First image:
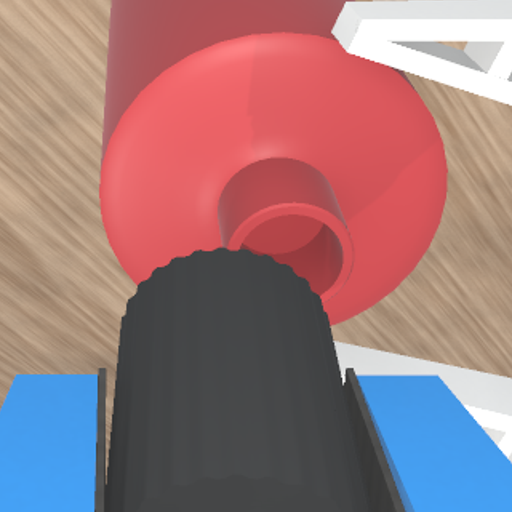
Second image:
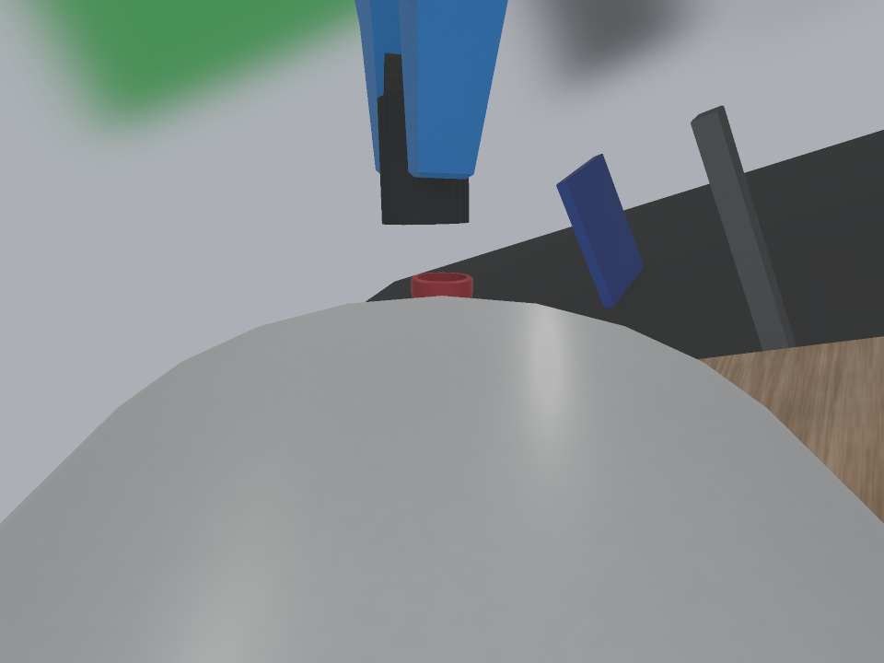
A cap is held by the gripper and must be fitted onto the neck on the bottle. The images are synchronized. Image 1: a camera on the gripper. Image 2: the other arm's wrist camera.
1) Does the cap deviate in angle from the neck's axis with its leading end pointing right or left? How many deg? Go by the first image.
2.7° right

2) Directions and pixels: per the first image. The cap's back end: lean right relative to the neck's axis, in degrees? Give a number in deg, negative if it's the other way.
-2.7

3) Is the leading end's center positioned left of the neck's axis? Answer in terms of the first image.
Yes

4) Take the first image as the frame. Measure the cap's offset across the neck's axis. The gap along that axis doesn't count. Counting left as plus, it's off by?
7.8 mm
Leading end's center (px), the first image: [224, 337]
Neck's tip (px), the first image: [290, 260]
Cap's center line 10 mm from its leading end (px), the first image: [229, 413]
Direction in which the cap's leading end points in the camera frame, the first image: [0.06, -0.36, 0.93]
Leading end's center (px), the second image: [425, 223]
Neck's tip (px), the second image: [441, 277]
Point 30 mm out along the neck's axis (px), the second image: [441, 132]
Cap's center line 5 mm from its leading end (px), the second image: [425, 200]
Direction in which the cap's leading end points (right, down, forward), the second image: [0.02, 0.98, 0.21]
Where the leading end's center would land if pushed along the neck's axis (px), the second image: [425, 271]
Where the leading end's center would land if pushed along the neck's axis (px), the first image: [214, 268]

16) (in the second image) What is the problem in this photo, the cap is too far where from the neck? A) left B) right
A

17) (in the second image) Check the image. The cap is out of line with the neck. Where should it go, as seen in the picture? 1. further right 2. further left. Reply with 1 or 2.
1
